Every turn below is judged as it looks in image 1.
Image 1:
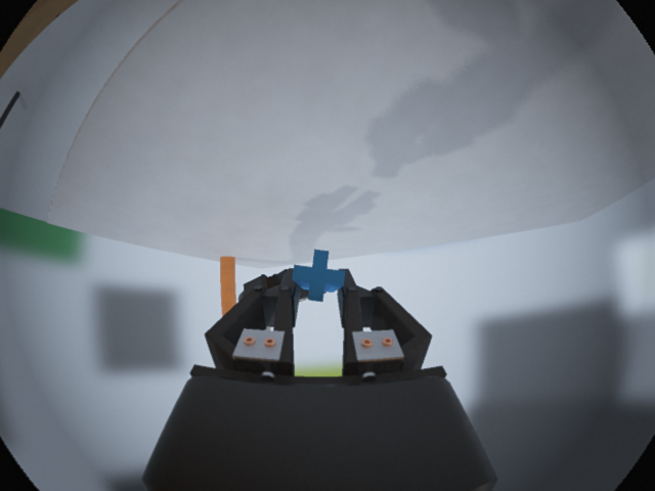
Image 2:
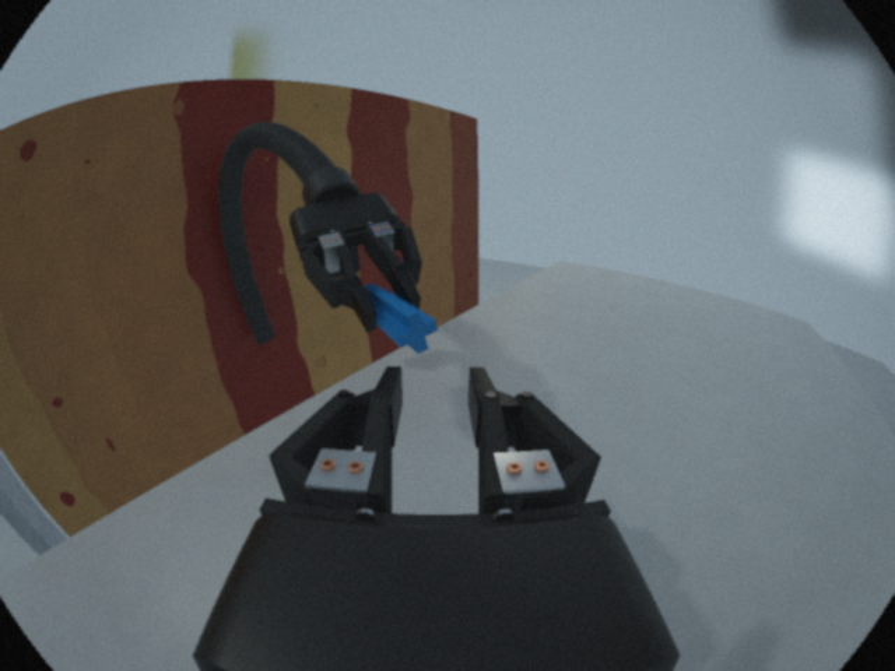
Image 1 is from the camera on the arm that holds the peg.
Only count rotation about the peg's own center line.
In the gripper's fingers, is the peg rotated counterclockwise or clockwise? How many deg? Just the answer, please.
6.6 deg clockwise
